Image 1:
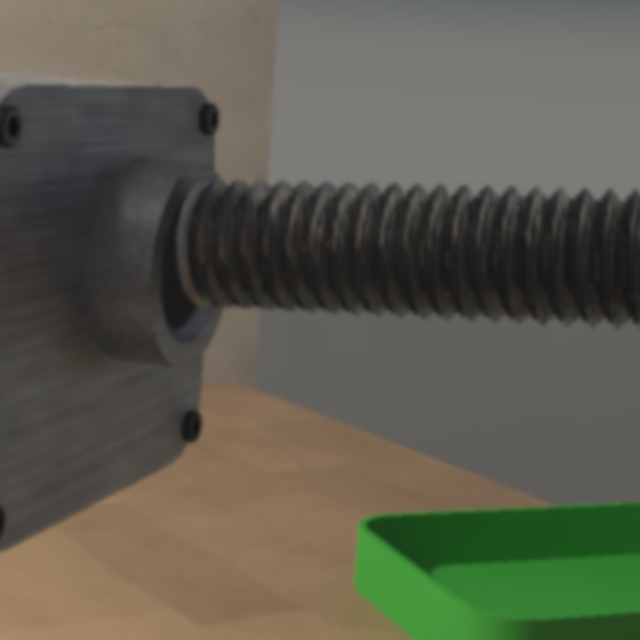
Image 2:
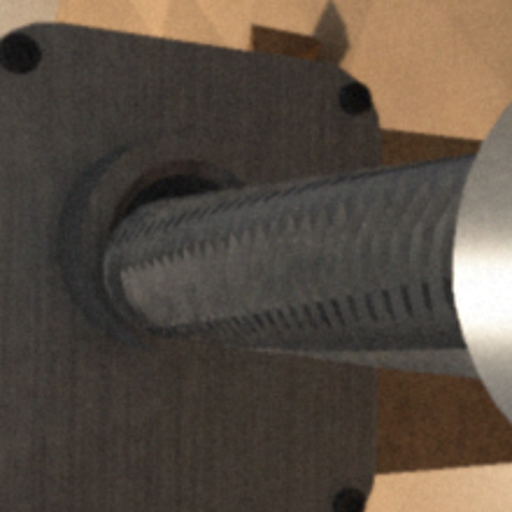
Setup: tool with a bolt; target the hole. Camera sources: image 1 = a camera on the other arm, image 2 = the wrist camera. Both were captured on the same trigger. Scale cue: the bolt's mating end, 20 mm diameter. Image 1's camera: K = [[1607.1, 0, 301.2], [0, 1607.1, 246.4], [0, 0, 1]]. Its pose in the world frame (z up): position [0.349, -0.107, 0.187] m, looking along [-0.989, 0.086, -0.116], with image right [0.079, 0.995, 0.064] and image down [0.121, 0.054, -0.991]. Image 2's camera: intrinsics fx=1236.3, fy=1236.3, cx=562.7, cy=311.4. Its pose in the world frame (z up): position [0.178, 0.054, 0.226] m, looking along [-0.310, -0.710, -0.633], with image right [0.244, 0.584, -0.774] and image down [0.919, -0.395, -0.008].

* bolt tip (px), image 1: (200, 242)
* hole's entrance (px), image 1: (193, 265)
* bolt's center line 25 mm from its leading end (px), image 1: (355, 248)
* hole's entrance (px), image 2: (193, 244)
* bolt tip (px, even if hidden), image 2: (171, 269)
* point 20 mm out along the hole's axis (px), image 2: (253, 240)
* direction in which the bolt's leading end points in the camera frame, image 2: [-0.58, -0.02, 0.81]
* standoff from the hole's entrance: 2.5 mm
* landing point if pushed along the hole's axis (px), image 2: (164, 269)
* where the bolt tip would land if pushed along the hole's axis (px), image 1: (185, 241)

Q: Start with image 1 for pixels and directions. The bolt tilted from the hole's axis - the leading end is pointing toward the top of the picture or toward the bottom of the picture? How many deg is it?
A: down, 4°

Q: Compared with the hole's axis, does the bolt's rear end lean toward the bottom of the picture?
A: no

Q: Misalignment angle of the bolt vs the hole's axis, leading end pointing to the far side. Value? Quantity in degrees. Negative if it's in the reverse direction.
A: 1

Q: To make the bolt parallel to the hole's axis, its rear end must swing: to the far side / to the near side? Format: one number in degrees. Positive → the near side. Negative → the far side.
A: -1

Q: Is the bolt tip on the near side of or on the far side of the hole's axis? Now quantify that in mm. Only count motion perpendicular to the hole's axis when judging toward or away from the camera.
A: near side, 4.4 mm

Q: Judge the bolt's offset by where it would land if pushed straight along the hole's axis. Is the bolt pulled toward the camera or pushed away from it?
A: pulled
